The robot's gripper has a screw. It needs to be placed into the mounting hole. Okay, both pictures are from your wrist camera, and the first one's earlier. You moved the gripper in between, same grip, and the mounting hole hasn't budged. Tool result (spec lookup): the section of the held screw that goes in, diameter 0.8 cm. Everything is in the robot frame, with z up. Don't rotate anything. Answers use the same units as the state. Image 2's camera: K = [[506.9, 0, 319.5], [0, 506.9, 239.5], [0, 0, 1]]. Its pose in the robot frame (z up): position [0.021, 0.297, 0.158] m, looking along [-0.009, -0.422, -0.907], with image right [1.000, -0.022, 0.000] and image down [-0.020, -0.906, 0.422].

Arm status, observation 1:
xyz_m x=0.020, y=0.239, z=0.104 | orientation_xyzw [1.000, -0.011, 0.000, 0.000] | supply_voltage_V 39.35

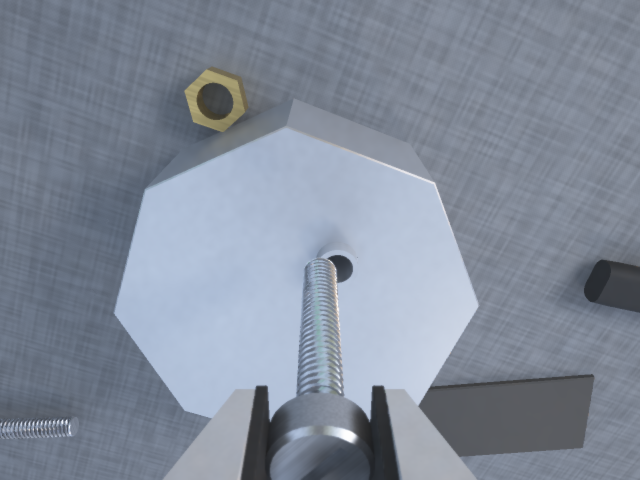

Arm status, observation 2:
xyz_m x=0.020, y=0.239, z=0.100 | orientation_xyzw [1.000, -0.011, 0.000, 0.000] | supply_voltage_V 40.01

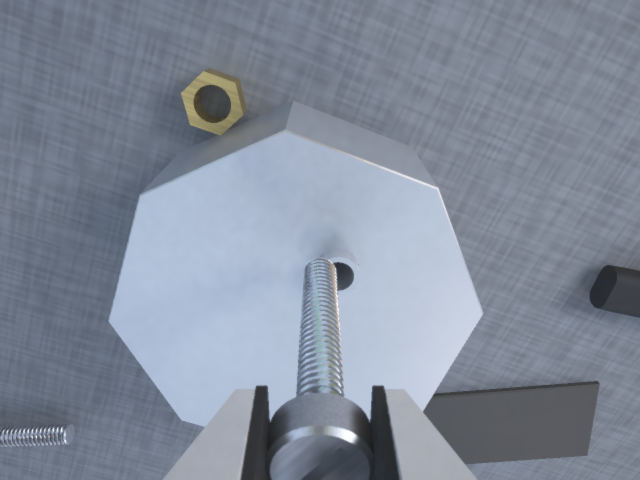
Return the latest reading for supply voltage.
40.01 V

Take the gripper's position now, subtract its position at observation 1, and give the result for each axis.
x=0.000, y=0.000, z=-0.004
